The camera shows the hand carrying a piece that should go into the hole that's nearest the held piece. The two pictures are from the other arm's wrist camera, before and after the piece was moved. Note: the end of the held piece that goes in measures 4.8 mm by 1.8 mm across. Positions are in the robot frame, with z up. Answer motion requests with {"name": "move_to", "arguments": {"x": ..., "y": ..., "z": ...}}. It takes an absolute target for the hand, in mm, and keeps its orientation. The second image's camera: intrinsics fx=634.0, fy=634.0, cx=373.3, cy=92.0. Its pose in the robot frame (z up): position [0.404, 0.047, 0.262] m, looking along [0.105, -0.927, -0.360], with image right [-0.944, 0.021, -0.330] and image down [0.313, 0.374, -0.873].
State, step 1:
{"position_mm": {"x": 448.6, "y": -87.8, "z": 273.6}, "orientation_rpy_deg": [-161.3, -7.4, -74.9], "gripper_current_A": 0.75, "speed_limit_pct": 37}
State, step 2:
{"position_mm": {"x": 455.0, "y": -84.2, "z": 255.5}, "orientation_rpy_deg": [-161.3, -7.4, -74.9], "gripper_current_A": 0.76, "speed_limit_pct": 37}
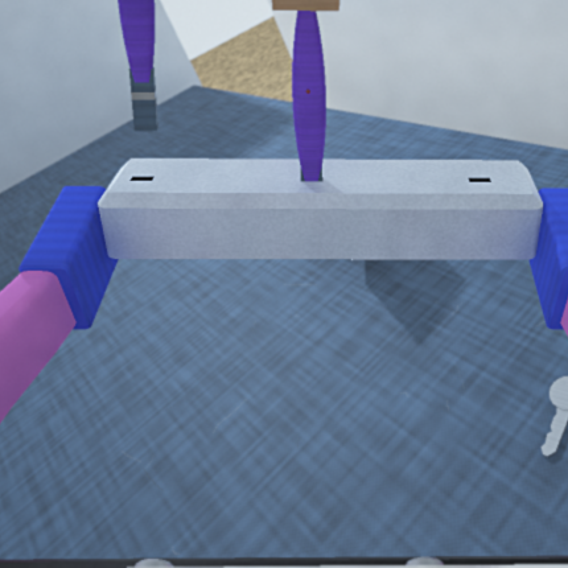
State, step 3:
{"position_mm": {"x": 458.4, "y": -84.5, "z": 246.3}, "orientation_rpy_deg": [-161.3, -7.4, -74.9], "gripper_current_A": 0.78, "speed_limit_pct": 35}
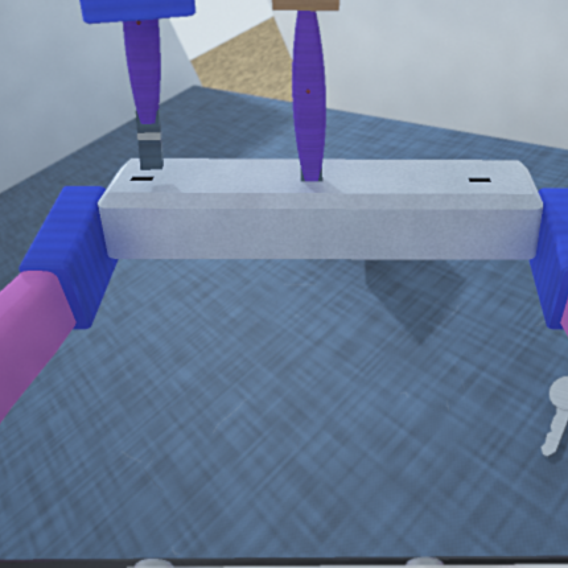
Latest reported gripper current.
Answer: 0.78 A
